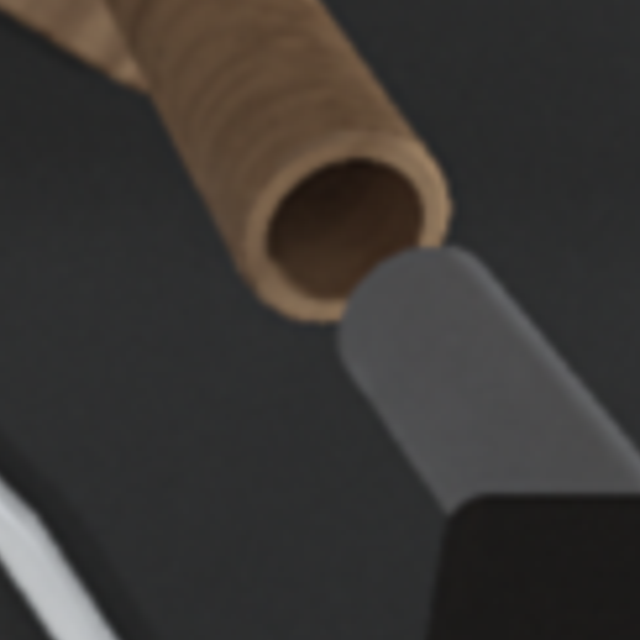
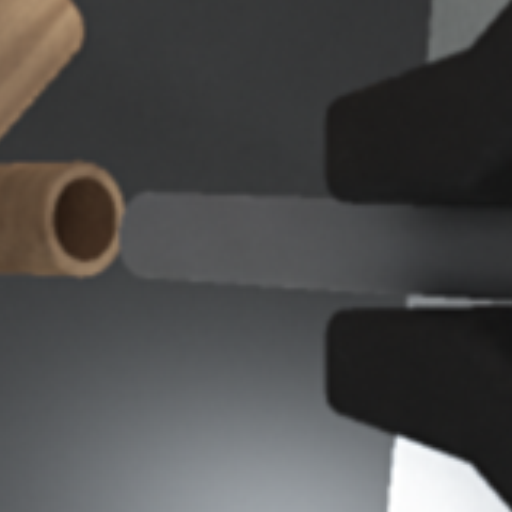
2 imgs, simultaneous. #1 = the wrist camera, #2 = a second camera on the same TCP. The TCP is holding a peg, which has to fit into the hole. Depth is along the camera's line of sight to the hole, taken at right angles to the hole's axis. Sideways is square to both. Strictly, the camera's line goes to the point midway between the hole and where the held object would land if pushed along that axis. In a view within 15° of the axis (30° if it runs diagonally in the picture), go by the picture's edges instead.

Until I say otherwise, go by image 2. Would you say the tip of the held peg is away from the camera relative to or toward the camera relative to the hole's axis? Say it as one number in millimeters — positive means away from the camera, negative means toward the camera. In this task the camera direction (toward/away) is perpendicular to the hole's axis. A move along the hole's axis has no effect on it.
2

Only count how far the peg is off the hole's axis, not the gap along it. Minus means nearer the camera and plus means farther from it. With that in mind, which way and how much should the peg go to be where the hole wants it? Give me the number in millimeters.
-2 mm

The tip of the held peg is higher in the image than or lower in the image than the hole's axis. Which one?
lower

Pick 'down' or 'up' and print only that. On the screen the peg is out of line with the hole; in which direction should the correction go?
up

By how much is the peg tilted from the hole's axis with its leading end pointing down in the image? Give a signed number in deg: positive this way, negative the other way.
-1.7

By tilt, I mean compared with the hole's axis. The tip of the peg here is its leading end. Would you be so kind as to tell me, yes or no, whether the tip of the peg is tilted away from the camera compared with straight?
No

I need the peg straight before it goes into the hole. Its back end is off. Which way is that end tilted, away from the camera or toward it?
Away from the camera.
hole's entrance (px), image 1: x=346, y=230
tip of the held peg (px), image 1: x=416, y=317
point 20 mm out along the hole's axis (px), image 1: x=467, y=431
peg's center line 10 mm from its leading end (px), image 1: x=495, y=421
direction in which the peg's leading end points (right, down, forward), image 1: [-0.48, -0.45, 0.75]
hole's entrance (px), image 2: x=86, y=219
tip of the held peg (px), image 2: x=146, y=235
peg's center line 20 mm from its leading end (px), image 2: x=305, y=243
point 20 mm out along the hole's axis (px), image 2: x=227, y=219
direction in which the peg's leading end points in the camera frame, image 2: [-0.90, -0.05, 0.44]
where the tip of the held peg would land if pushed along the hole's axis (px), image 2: x=96, y=234
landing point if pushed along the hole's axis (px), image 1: x=374, y=249
